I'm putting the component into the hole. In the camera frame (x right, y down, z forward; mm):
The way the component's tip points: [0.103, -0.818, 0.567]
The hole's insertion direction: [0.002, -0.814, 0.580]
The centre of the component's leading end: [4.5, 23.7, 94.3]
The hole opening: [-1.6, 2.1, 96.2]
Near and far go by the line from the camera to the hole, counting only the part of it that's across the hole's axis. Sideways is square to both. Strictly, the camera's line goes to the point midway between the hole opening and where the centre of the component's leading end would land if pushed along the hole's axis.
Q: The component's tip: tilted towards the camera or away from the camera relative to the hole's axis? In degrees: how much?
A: Towards, 1 degree

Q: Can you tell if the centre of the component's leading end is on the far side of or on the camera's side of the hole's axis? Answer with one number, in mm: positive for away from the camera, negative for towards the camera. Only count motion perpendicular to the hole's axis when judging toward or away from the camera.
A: 11.1

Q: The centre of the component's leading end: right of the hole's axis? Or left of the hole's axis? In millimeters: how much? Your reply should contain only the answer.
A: Right, 6.0 mm
